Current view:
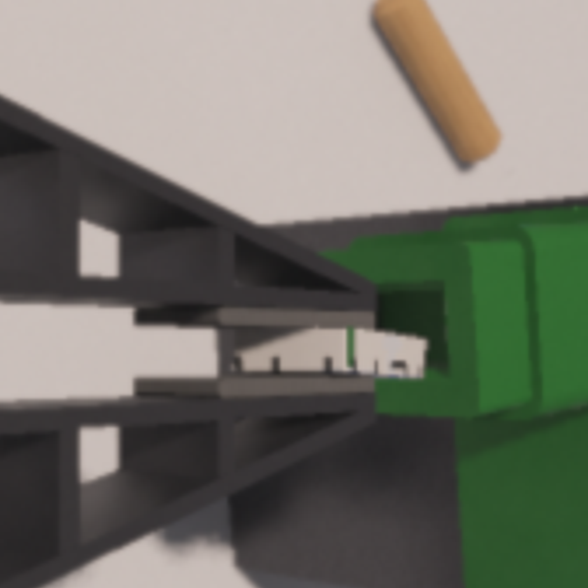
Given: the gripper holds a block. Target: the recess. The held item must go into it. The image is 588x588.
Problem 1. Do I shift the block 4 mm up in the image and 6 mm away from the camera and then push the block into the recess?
No. Swing the block's tail end 7° down in the image and 21° away from the camera, pivoting on its leading end. Then make that move, and slide it straight in.
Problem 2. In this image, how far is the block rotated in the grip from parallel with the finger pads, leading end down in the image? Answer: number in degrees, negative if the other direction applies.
3
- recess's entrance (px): [385, 331]
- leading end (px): [374, 358]
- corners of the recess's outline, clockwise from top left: [331, 293], [437, 290], [442, 371], [337, 369]
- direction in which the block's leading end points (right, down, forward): [0.30, 0.05, 0.95]
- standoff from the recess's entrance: 9 mm
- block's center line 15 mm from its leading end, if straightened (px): [287, 372]
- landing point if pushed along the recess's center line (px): [422, 351]
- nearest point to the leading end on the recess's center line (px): [336, 337]
